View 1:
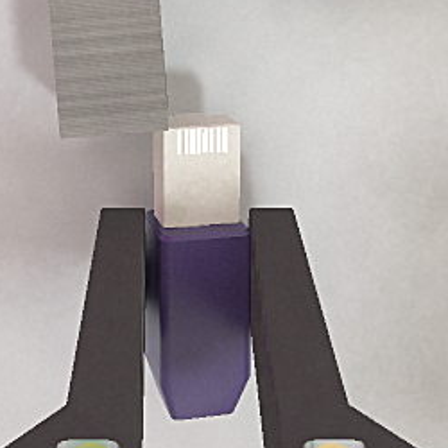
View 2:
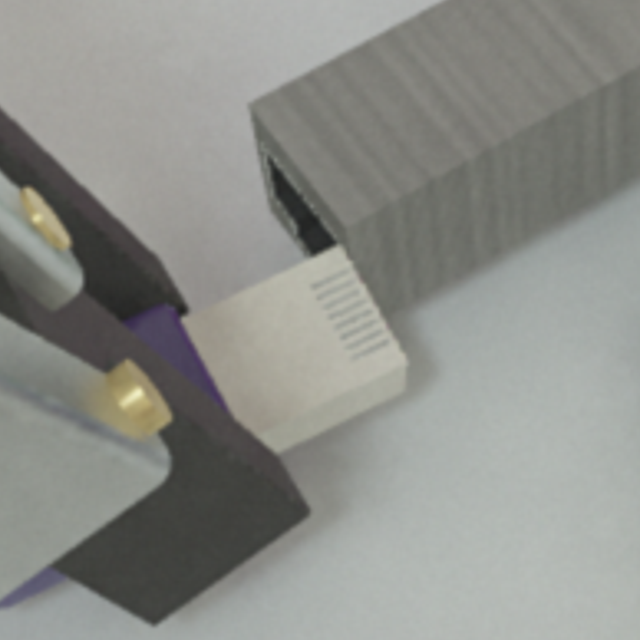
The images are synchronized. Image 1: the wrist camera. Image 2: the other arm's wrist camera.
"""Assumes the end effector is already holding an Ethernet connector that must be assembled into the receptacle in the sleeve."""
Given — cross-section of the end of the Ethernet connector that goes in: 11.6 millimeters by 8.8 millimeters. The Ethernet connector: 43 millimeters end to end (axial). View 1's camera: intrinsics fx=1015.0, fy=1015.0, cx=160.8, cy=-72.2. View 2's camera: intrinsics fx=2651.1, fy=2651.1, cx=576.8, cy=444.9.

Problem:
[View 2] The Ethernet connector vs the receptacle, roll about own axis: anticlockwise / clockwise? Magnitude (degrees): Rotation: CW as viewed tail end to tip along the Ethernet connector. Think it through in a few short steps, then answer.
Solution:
Across its tip, its midline runs from [341, 260] to [407, 376]
Matched to the receptacle, that would run from [342, 268] to [407, 368]
So it's rolled about 13° clockwise
Final answer: 13° clockwise

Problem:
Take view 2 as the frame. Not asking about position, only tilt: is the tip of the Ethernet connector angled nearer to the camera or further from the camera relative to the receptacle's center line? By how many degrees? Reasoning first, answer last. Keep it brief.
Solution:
If it were straight, the Ethernet connector would be seen about 76° from end-on
It's seen about 79° from end-on
Its tail end leans 79 - 76 = 3° further from the camera, so its tip points nearer to the camera
Final answer: 3° nearer

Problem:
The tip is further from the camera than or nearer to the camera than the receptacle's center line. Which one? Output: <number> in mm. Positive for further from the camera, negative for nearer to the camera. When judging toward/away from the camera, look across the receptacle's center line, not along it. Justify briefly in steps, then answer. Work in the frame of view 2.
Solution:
View 2: tip at [374, 318], receptacle at [305, 218]
View 1: tip at [196, 120], receptacle at [116, 122]
Let g be the gap along the axis, d the offset away from view 2's camera, and s the offset downward in view 2
s ≈ 10.0 mm
In view 2 it looks -0.9 mm out along the axis: 0.97 g + 0.23 d - 0.01 s = -0.9
In view 1 it looks 11.9 mm across the axis (right is positive): -0.49 d + 0.87 s = 11.9
Solving: g = 0.7 mm, d = -6.5 mm
Final answer: -6.5

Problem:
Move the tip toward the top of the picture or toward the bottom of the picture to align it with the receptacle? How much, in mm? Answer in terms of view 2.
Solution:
10.0 mm up
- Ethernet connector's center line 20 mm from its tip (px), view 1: [196, 252]
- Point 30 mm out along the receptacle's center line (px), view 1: [132, 319]
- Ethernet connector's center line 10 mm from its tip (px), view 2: [265, 370]
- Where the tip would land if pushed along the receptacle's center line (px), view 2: [380, 314]
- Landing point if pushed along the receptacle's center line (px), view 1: [195, 116]
